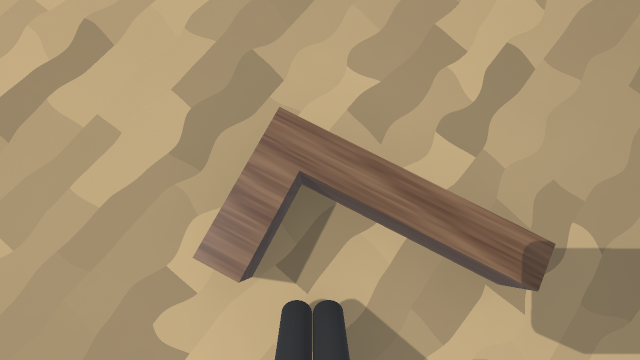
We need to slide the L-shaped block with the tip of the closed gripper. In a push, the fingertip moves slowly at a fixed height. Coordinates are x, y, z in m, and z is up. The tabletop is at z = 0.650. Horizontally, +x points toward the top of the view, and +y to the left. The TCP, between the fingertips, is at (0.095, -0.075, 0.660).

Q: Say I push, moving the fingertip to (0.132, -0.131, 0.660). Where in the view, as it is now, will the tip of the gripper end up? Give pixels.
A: (455, 222)

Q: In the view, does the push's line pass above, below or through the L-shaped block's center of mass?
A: Below it

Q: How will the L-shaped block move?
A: It slides, and turns counterclockwise by about 20° (seen from above).
